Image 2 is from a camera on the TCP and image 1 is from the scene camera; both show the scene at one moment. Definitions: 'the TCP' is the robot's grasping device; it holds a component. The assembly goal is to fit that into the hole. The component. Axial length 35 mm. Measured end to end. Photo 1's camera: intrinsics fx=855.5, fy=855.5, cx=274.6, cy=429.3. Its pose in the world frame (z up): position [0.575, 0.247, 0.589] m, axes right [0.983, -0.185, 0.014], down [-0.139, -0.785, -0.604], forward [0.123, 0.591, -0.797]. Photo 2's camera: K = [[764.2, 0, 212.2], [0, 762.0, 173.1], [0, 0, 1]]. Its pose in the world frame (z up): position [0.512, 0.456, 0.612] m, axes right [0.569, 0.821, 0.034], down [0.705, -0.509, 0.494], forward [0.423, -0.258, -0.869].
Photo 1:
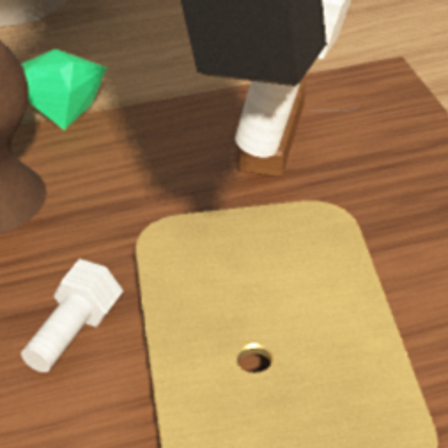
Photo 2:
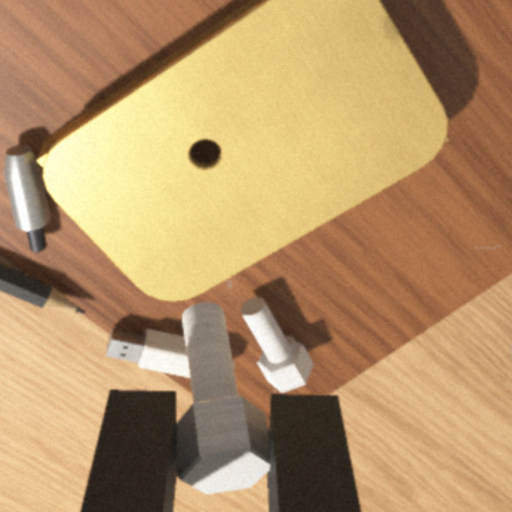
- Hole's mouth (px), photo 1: (254, 358)
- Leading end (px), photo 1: (256, 142)
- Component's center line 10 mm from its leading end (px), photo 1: (270, 99)
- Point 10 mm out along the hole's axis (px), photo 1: (254, 332)
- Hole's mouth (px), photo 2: (205, 154)
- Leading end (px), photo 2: (203, 315)
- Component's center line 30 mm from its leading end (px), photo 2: (223, 448)
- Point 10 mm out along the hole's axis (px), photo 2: (206, 171)
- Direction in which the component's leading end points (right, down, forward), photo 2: [-0.13, -0.69, 0.72]
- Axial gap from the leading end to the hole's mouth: 68.9 mm
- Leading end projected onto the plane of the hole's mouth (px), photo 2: (197, 160)
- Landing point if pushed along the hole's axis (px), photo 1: (257, 366)
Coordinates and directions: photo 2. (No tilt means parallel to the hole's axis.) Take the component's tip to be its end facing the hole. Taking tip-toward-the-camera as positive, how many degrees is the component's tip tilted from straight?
14 degrees
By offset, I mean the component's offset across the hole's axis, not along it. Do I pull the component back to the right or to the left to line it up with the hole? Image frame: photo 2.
right
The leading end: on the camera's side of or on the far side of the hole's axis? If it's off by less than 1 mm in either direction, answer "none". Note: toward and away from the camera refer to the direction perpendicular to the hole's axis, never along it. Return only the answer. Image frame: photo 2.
Far side
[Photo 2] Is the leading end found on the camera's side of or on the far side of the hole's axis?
Far side
